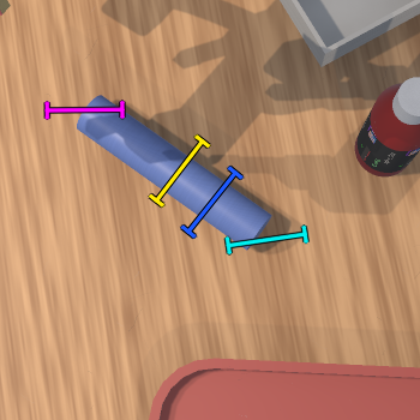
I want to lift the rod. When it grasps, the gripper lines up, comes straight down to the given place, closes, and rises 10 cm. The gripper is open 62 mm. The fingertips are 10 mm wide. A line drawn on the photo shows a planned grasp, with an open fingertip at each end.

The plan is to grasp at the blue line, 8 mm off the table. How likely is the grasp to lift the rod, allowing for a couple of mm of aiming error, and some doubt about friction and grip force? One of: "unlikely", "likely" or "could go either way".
likely
